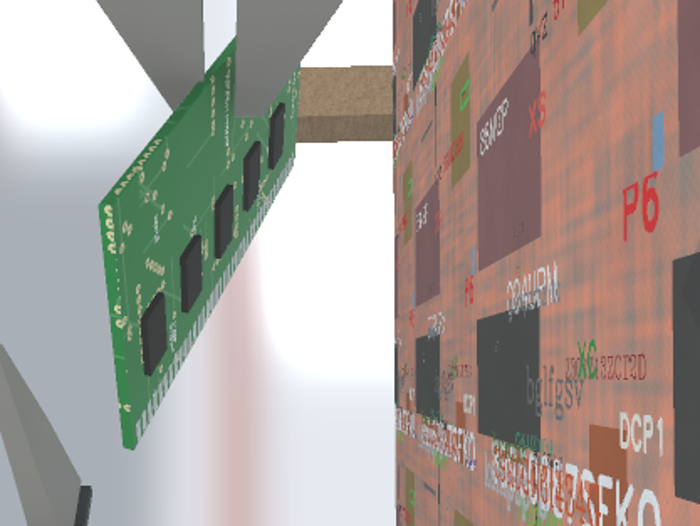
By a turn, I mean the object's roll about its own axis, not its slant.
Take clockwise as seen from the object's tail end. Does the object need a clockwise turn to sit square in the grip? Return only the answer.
No
